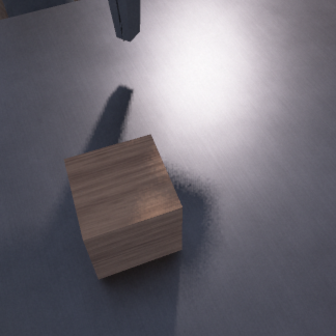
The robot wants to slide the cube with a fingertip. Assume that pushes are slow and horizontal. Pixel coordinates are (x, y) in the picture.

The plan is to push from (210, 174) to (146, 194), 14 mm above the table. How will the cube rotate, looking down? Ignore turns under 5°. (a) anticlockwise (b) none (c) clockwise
a
